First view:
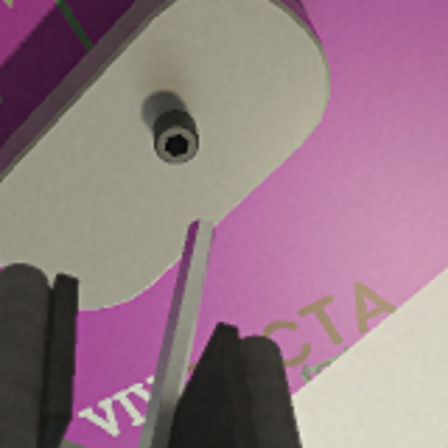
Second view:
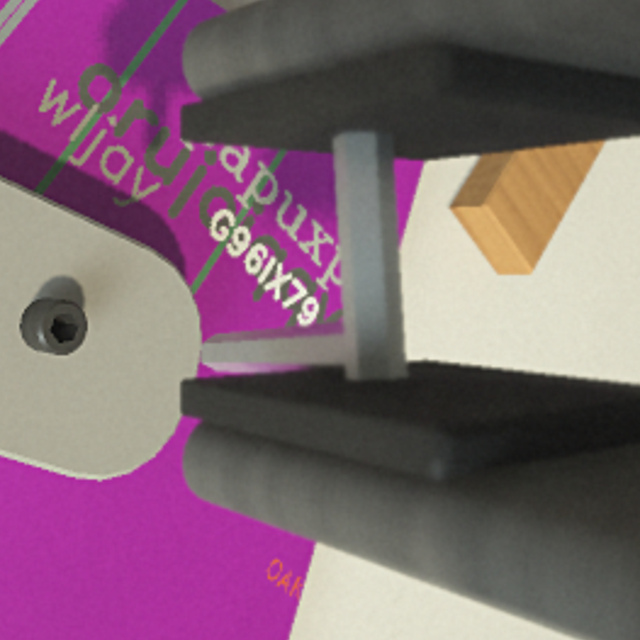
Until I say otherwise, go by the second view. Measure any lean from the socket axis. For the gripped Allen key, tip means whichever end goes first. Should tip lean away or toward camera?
toward

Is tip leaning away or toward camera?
away

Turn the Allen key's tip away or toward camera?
toward

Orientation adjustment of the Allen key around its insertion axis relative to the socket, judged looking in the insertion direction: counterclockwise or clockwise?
clockwise

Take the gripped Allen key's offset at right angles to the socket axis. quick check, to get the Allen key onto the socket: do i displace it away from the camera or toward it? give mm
toward the camera, 2.0 mm

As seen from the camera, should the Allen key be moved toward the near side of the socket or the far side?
near

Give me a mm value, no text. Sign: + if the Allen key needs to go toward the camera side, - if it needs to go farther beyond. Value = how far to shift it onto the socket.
2.0

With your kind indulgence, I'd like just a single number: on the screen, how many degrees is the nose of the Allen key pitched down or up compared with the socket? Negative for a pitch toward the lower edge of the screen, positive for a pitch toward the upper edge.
-3°

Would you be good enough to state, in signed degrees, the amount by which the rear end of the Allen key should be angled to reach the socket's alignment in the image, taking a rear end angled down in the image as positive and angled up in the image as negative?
+3°

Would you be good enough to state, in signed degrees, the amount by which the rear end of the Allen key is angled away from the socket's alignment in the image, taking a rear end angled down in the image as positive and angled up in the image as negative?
-3°
